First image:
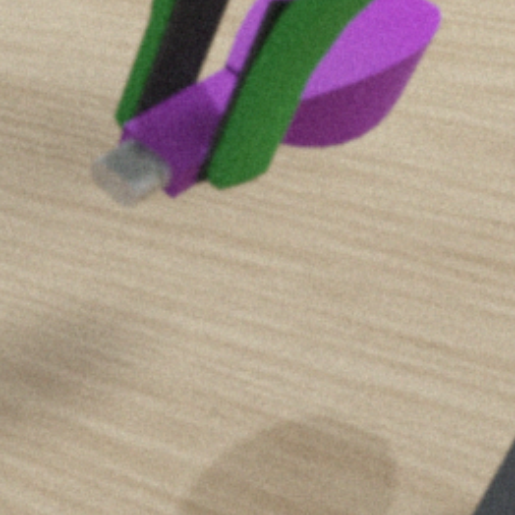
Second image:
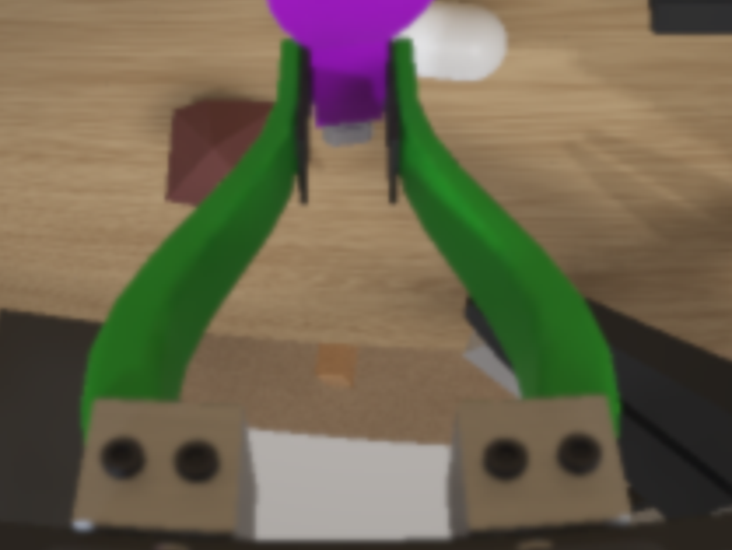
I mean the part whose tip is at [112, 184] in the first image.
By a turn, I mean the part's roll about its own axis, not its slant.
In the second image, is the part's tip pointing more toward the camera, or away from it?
away

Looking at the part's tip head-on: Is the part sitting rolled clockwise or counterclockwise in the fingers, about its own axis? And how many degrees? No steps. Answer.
clockwise, 8 deg

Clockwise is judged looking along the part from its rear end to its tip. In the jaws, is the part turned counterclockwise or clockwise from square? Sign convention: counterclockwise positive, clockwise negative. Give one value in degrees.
8
